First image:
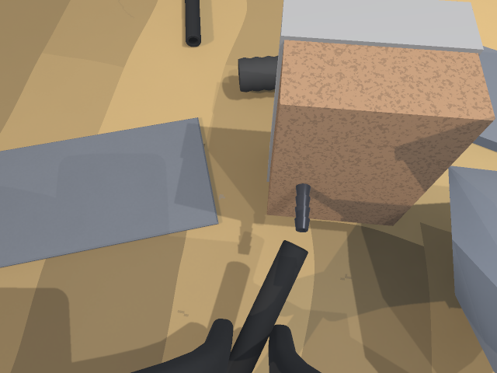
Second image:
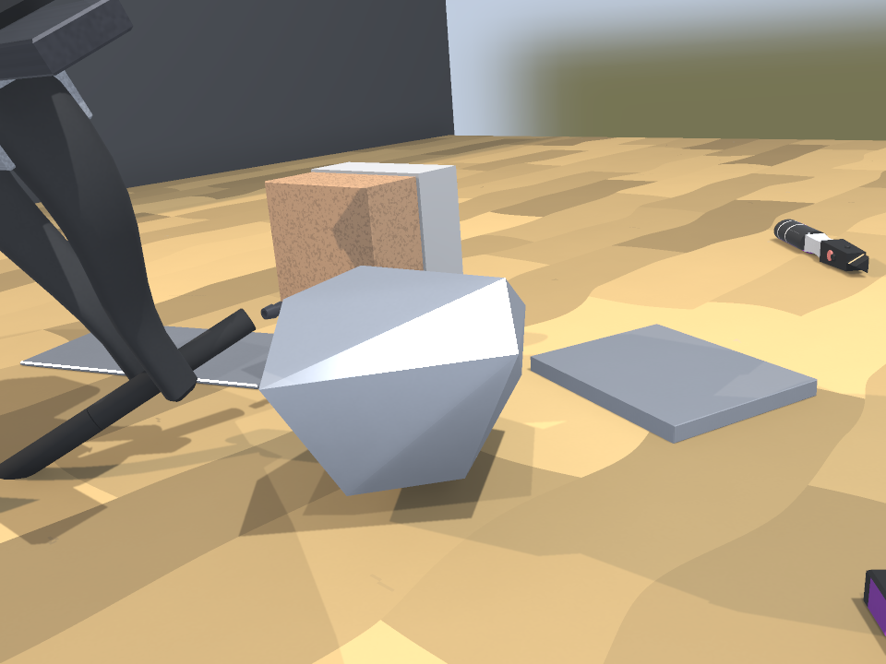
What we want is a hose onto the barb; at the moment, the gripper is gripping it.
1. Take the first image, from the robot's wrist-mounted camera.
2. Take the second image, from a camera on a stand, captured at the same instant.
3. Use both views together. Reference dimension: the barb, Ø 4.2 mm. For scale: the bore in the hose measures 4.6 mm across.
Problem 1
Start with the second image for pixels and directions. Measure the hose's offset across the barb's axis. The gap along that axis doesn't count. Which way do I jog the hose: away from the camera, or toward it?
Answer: toward
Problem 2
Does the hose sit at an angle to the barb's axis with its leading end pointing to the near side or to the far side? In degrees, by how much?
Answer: 28° to the near side
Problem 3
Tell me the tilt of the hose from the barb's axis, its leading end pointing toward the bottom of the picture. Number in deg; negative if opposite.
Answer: -15
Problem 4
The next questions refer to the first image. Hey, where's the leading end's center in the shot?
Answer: [296, 245]
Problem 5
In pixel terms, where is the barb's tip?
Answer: [301, 230]
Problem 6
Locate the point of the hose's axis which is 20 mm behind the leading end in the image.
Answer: [263, 315]
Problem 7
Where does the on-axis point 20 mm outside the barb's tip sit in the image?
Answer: [299, 308]
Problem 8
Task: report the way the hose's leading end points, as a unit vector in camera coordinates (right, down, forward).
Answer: [0.43, -0.90, 0.03]
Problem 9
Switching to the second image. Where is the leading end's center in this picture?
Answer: [249, 318]
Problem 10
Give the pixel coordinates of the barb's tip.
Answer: [264, 314]
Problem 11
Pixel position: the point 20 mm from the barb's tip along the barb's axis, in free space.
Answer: [203, 334]
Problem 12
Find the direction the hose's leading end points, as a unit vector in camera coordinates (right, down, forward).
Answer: [0.79, -0.56, 0.25]
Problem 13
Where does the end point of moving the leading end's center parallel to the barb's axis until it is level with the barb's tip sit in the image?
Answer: [261, 314]
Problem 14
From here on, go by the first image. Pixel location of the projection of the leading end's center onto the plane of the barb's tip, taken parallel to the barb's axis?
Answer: [296, 230]
